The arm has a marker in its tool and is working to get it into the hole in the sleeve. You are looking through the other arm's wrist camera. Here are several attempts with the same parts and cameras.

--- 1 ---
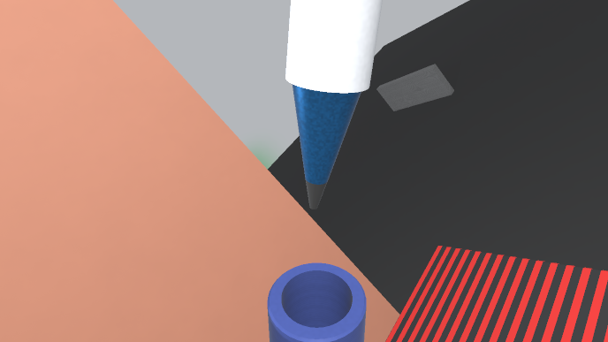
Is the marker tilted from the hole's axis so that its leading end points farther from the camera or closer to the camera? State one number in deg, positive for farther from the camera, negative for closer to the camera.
-1

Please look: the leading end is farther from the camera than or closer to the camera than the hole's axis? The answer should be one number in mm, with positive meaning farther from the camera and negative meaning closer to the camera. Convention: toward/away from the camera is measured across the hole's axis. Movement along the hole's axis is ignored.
-2.0

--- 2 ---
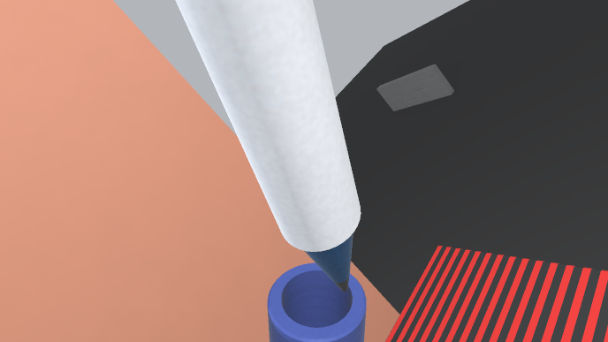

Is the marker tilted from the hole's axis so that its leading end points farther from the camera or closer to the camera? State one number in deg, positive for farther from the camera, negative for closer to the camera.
17

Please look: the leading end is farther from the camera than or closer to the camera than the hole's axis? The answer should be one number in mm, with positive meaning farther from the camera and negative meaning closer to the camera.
-1.5

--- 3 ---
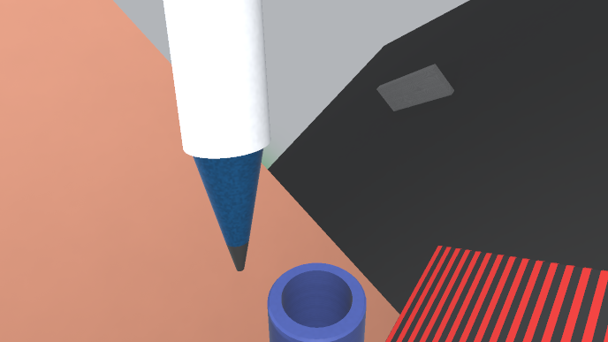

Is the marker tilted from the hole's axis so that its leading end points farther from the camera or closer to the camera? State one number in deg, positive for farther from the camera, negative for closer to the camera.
-4

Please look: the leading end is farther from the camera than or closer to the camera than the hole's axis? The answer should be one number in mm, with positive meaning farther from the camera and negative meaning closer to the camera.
-5.3

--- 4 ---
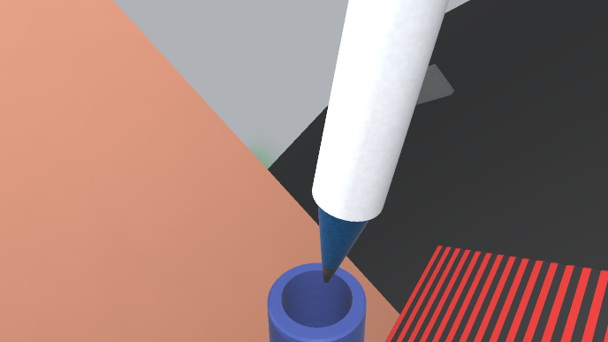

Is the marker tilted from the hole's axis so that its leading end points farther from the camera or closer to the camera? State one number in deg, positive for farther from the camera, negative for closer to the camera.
8

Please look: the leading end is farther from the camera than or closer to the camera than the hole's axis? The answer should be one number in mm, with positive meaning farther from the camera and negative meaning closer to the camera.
2.7

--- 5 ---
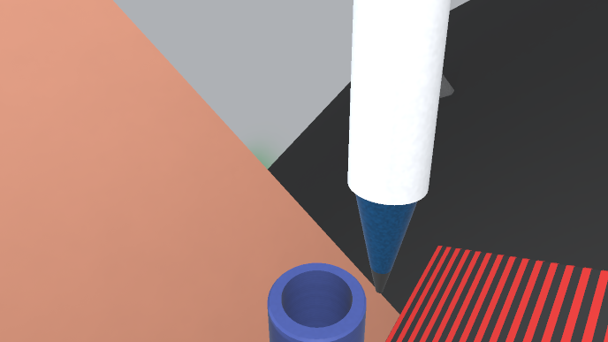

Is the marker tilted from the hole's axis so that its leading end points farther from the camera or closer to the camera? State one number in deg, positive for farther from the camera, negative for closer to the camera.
0

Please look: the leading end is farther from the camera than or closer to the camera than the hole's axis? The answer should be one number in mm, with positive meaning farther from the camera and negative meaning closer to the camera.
-2.7

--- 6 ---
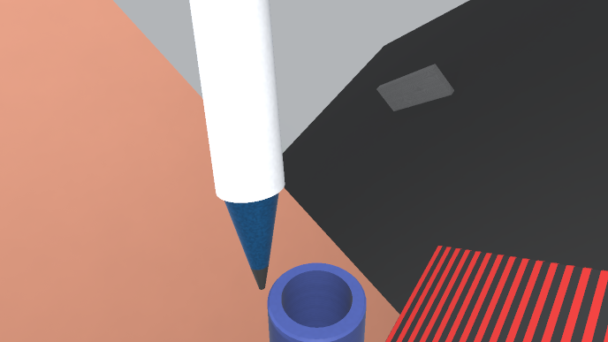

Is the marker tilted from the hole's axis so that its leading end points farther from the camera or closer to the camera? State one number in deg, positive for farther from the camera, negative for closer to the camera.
-6

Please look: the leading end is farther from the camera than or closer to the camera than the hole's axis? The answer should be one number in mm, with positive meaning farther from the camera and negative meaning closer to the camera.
2.9

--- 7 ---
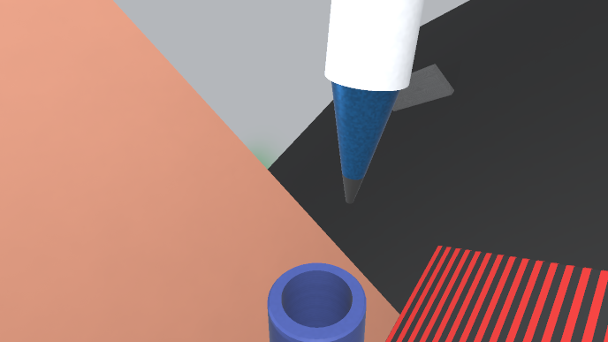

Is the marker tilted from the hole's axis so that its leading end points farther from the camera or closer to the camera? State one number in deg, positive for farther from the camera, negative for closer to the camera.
2

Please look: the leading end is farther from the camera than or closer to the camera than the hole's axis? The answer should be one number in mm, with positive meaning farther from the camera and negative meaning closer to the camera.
-0.6

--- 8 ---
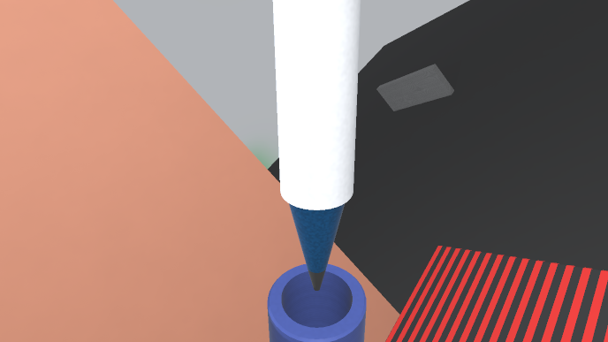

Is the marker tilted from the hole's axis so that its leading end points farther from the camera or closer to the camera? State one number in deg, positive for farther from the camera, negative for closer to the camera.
0

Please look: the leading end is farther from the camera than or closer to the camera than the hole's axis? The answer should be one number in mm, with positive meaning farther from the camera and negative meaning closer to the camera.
0.0
